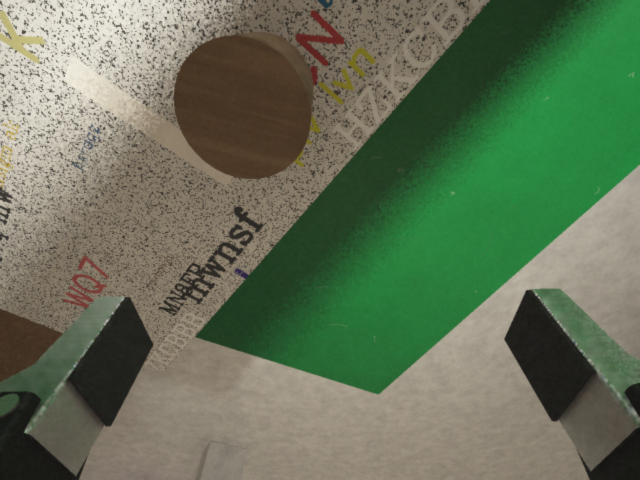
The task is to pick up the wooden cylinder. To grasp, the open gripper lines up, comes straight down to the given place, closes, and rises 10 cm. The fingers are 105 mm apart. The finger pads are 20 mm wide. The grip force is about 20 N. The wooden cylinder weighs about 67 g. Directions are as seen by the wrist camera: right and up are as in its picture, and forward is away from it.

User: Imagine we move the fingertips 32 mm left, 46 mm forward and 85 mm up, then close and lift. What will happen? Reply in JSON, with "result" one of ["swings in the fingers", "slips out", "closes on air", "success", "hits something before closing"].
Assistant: {"result": "success"}

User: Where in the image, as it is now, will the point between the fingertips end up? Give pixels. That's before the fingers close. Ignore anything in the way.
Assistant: [248, 94]
